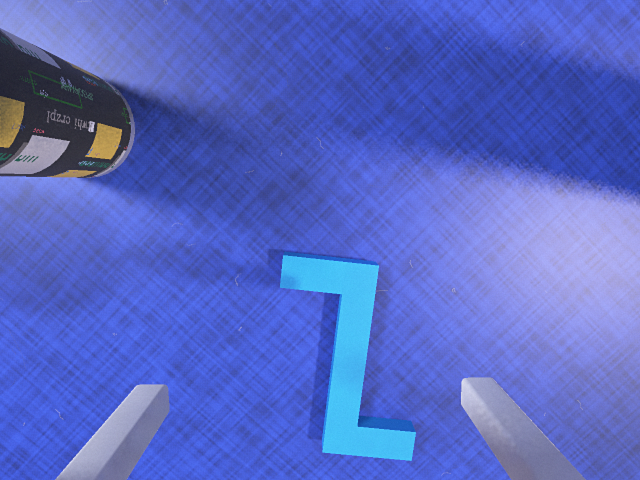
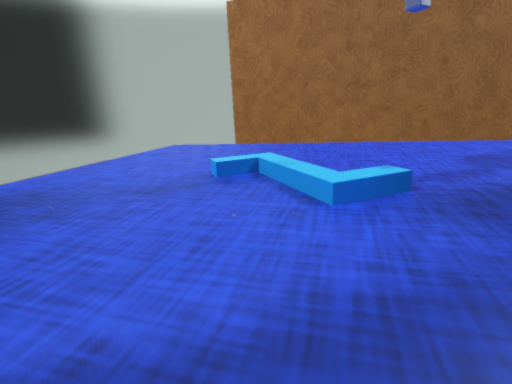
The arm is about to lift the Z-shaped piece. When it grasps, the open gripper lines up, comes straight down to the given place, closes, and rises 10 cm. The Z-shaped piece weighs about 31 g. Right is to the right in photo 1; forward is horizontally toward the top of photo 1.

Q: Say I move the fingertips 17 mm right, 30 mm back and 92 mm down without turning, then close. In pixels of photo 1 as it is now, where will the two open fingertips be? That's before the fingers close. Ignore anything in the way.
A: [259, 362] and [429, 358]

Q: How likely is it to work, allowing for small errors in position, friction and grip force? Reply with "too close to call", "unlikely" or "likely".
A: likely

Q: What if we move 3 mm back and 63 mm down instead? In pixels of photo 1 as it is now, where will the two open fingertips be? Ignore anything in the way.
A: [215, 336] and [413, 332]
